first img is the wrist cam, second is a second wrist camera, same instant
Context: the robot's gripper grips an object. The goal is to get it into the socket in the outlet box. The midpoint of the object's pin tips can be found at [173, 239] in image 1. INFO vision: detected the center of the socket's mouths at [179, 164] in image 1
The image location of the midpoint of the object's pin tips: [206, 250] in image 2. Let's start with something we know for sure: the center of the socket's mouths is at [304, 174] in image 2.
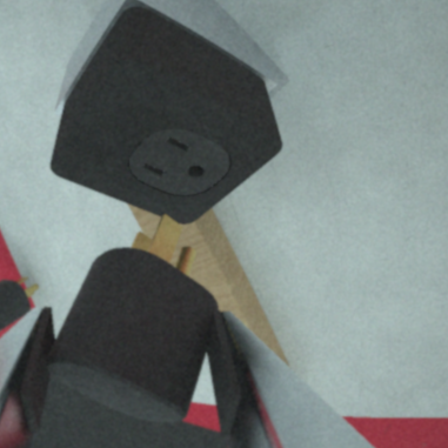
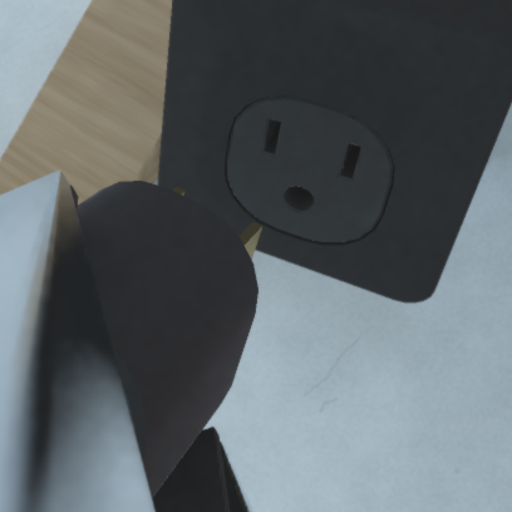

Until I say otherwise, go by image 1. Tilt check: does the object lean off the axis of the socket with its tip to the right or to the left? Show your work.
Tip at [173, 239]
30 mm back along its center line: [138, 331]
If it were straight, that would be at [174, 340]
The difference has a component of 35.1 px to the left
At about 4.04 px/mm, that's 35.1 / 4.04 = 8.7 mm
Its tail end leans asin(8.7 / 30) = 17° that way, so its tip points to the right
Final answer: Right
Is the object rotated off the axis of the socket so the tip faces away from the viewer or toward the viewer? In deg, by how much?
Away, 5 degrees
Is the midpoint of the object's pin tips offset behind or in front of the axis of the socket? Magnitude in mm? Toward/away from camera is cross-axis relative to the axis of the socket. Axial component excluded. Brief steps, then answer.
Image 1: tip at [173, 239], socket at [179, 164]
Image 2: tip at [206, 250], socket at [304, 174]
Let g be the gap along the axis, d the offset away from image 1's camera, and s the offset to the right in image 1
s ≈ -2.4 mm
In image 1 it looks 20.8 mm out along the axis: 0.73 g + 0.68 d + 0.01 s = 20.8
In image 2 it looks -8.5 mm across the axis (right is positive): -0.71 d + 0.7 s = -8.5
Solving: g = 19.6 mm, d = 9.6 mm
Final answer: Behind, 9.6 mm
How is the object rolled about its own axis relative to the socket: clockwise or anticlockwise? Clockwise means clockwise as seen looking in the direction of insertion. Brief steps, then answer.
Across its tip, its midline runs from [150, 223] to [194, 254]
Matched to the socket, that would run from [150, 223] to [195, 254]
So it's rolled about 2° clockwise
Final answer: Clockwise
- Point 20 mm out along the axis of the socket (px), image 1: [181, 220]
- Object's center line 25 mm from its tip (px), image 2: [125, 330]
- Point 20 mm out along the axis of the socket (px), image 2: [266, 257]
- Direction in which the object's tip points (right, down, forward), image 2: [0.52, -0.28, 0.81]
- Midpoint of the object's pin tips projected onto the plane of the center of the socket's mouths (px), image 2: [248, 173]
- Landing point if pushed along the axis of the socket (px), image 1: [172, 185]
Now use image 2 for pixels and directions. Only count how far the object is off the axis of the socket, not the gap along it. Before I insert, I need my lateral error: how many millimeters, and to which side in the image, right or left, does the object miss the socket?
8.3 mm, left
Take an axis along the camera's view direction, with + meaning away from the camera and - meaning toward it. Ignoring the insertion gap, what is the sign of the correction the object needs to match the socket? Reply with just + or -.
-
